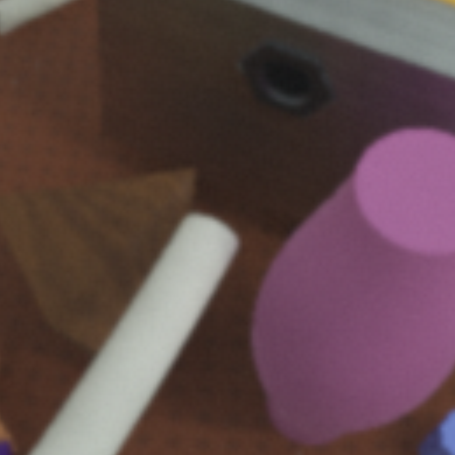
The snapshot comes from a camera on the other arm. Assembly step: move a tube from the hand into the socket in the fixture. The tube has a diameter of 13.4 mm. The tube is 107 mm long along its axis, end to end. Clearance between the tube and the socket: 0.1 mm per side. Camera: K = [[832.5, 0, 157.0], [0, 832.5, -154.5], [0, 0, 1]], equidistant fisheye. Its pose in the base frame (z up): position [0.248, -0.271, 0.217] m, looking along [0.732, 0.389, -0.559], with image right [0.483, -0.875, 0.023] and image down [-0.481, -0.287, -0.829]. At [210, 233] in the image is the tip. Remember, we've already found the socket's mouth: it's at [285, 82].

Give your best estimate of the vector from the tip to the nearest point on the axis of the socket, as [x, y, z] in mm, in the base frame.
[0.0, 3.5, -2.5]

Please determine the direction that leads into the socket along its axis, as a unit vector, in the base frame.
[1.00, 0.00, 0.00]

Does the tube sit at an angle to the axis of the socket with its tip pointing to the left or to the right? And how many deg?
left, 1.0°

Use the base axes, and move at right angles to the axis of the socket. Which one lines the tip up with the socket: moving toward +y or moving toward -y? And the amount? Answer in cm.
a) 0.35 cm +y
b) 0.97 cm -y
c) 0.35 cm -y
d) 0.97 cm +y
a

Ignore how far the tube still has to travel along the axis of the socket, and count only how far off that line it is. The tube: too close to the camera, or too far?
Too close

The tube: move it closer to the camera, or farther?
Farther

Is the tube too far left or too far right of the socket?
right

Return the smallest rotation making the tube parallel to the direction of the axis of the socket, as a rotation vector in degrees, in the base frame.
[0, 1, -1]

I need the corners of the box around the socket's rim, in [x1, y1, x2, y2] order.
[261, 64, 308, 101]

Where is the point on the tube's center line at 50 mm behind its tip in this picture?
[97, 418]

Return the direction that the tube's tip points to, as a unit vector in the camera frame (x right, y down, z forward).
[0.47, -0.49, 0.73]

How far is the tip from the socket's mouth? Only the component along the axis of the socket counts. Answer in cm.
5.18 cm

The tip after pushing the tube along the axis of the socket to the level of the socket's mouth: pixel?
[298, 81]

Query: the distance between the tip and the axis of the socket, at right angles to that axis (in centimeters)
0.44 cm
